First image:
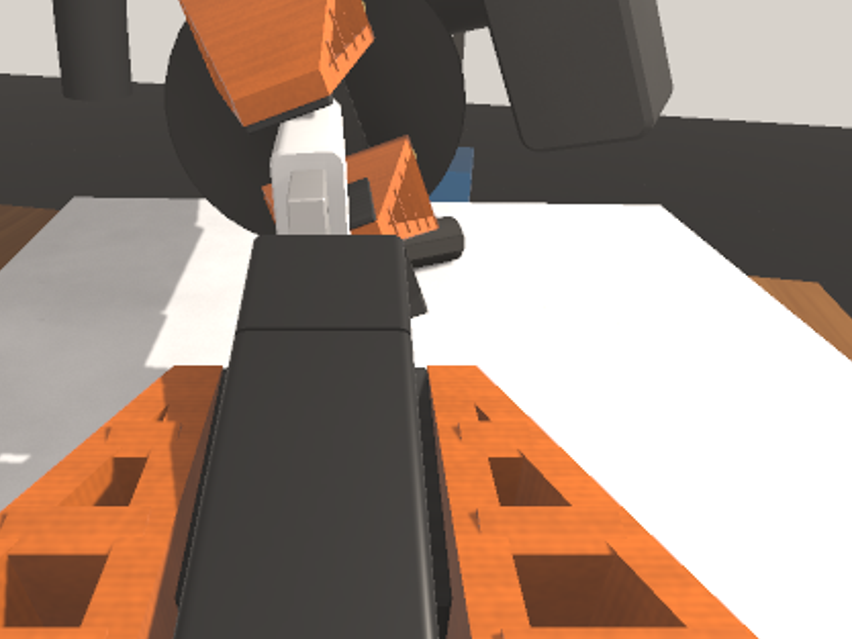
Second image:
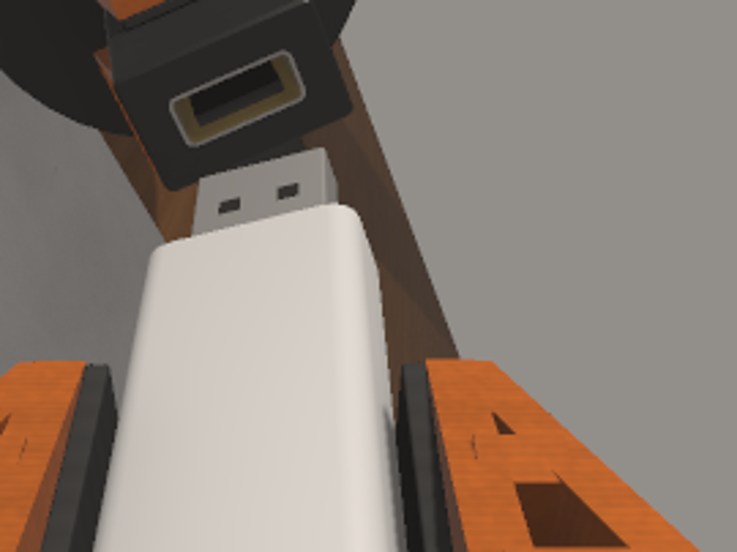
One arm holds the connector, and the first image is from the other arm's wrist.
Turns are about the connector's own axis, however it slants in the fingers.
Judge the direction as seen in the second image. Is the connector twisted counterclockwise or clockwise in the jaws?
counterclockwise

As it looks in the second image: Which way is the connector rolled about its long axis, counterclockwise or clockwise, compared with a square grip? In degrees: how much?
17° counterclockwise

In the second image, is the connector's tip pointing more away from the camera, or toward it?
away

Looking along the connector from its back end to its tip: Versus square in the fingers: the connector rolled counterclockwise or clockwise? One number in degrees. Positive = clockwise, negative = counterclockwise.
-17
